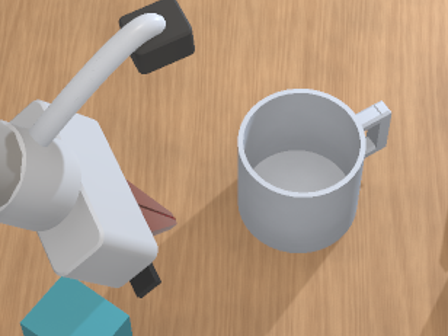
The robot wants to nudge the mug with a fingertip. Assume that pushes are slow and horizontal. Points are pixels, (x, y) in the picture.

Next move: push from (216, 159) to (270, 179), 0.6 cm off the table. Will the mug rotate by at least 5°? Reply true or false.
false

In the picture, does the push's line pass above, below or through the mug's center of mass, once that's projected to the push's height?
Through it

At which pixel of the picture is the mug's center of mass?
(306, 173)

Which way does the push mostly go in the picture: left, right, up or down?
right
